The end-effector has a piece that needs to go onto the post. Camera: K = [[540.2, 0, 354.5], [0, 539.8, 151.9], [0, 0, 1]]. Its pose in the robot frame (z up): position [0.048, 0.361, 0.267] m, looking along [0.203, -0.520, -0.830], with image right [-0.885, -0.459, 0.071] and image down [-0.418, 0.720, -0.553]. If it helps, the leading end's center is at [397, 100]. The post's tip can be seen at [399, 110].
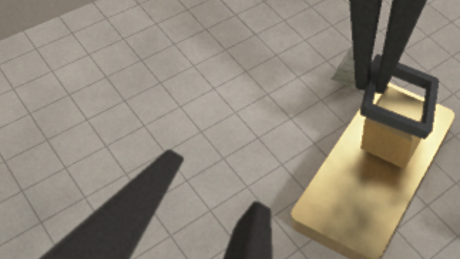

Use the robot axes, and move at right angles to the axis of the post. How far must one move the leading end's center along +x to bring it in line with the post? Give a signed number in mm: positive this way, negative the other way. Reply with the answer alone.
-2
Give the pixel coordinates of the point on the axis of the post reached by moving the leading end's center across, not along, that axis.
[402, 99]
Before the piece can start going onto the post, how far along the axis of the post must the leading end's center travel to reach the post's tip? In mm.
8 mm
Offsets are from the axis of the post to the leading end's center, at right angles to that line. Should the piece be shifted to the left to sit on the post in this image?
No
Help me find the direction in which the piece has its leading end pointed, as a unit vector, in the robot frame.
[0.27, 0.08, -0.96]
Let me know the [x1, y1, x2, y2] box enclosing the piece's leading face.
[358, 61, 433, 140]
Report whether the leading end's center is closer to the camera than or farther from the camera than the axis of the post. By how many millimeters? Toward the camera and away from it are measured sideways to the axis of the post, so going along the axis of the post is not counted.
closer, 1 mm
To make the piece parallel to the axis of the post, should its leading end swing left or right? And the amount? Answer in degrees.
right, 16°
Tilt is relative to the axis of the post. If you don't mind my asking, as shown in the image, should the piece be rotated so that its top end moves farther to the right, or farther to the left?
Its top end should move 16° farther to the left.
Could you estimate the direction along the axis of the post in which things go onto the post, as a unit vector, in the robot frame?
[0.00, 0.00, -1.00]
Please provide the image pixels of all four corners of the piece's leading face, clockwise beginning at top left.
[370, 61], [433, 86], [426, 140], [358, 115]
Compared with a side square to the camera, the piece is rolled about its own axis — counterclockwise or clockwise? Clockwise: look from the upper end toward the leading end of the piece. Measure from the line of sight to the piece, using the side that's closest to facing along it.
counterclockwise
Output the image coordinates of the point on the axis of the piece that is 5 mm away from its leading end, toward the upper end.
[402, 93]
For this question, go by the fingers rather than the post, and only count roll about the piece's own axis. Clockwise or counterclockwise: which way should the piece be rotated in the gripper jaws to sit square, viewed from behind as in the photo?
Clockwise
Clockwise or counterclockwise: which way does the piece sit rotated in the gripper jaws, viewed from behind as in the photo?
Counterclockwise
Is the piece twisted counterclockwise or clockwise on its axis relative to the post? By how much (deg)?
counterclockwise, 17°
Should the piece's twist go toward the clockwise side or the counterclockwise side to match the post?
clockwise
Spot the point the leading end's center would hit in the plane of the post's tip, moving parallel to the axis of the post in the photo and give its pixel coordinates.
[395, 110]
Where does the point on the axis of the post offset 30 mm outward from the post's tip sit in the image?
[410, 65]
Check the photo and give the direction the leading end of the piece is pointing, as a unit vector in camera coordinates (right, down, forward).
[-0.34, 0.48, 0.81]
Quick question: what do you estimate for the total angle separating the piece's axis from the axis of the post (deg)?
16°
